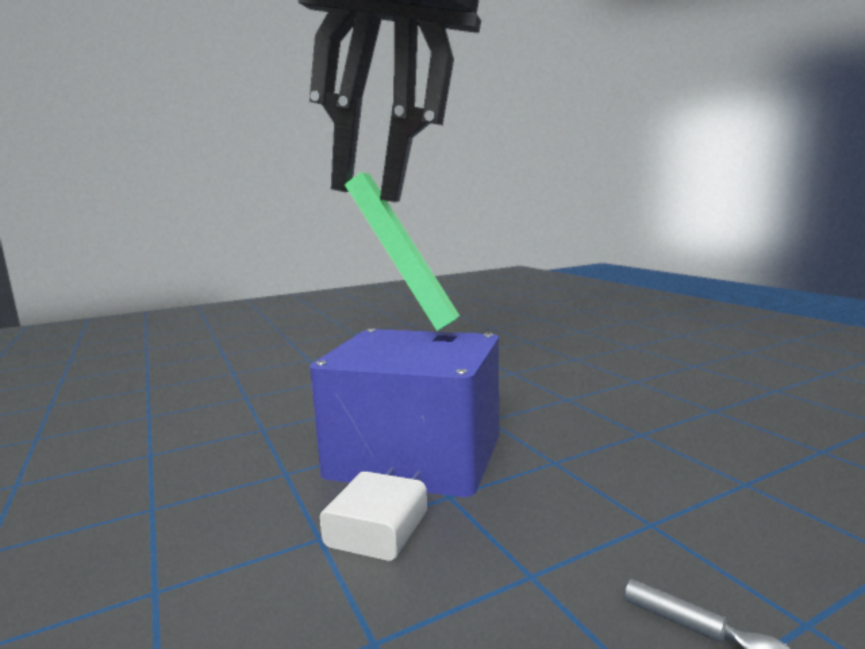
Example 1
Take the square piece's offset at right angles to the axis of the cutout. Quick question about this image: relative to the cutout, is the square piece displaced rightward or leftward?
It's displaced rightward.
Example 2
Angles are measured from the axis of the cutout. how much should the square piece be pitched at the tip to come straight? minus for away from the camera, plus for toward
-12.3°
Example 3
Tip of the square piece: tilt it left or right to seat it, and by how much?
Left by 30.4°
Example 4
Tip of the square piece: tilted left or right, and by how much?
Right by 30.4°
